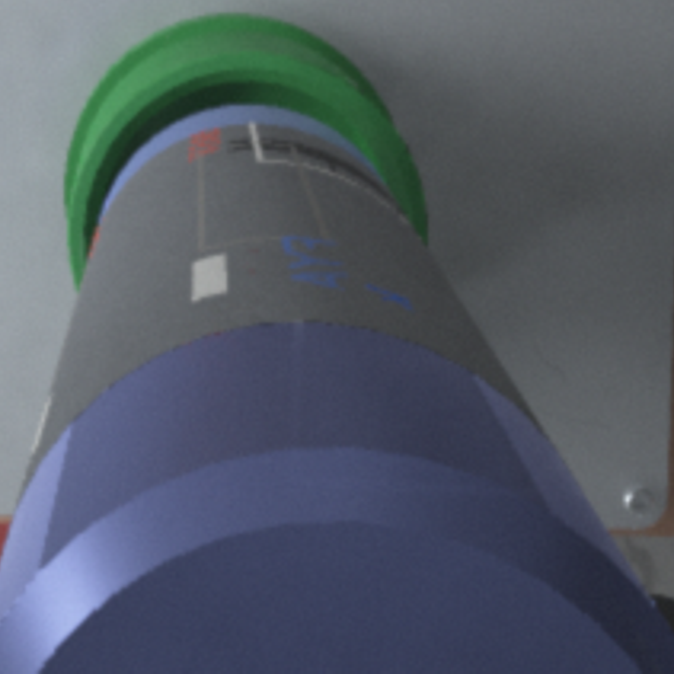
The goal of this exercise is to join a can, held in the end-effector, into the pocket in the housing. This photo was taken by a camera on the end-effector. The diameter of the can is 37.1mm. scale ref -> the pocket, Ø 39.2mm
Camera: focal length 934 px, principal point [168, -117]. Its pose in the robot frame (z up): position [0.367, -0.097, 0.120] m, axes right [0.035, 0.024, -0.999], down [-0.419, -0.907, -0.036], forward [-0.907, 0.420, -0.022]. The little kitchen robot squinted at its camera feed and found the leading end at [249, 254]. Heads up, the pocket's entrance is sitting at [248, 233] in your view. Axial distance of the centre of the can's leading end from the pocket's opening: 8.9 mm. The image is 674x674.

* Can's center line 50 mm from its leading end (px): [290, 542]

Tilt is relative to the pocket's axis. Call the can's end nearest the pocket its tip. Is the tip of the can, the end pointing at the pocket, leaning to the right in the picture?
Yes

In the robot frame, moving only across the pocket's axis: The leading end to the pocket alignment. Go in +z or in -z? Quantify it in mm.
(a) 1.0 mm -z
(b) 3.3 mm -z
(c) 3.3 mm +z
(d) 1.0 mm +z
a

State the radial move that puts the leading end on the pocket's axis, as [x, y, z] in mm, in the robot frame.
[-0.3, -0.7, -1.0]
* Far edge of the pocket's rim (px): [289, 376]
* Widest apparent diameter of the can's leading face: 274 px
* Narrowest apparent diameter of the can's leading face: 269 px

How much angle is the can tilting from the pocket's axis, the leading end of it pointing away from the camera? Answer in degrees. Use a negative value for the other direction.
1

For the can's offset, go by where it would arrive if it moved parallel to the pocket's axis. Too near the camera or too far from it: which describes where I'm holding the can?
Too near the camera.

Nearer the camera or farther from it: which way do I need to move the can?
Farther from it.

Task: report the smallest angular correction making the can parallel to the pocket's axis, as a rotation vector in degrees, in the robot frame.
[1, 3, 0]

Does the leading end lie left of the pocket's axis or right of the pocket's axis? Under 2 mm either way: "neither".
neither
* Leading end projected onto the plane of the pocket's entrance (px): [241, 227]

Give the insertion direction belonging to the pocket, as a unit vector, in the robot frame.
[-0.91, 0.42, 0.00]
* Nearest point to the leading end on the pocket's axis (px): [256, 260]
